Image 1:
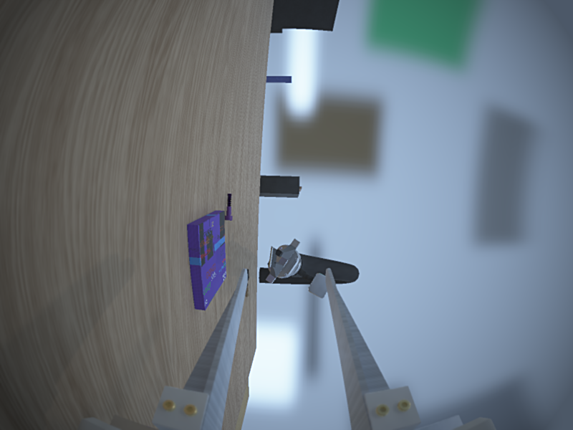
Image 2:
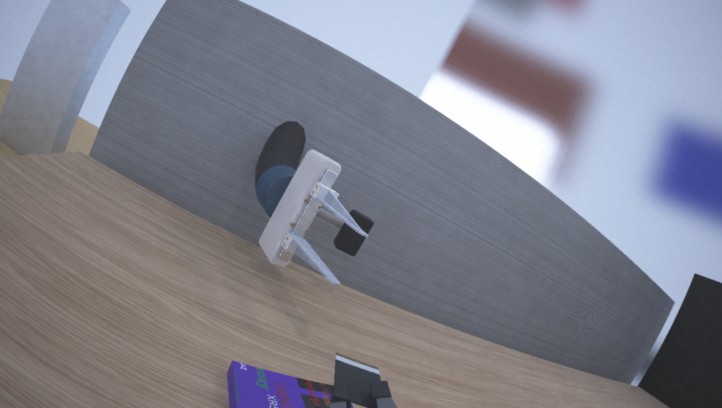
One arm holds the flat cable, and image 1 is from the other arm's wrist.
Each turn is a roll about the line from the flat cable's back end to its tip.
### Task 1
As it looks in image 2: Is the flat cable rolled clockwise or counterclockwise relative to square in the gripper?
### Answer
clockwise
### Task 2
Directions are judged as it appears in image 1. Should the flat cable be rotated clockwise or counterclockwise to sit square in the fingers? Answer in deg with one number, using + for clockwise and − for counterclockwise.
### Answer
28
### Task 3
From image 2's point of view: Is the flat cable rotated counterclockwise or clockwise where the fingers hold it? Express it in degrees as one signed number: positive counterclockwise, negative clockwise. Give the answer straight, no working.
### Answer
-28
